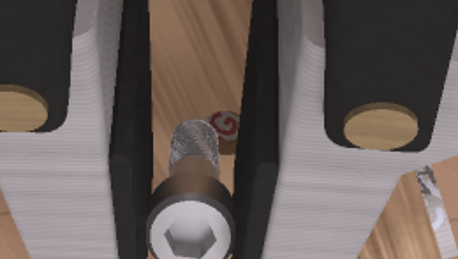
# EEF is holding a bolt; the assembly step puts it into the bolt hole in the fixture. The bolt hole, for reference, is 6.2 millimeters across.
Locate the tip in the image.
(194, 140)
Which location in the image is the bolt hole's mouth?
(225, 133)
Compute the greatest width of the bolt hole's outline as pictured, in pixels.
49
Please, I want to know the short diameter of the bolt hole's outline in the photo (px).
44
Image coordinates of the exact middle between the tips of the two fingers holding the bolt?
(189, 248)
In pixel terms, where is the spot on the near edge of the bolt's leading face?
(197, 118)
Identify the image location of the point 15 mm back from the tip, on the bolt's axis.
(192, 189)
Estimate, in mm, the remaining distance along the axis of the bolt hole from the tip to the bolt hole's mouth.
3 mm
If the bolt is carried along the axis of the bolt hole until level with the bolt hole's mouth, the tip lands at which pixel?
(196, 130)
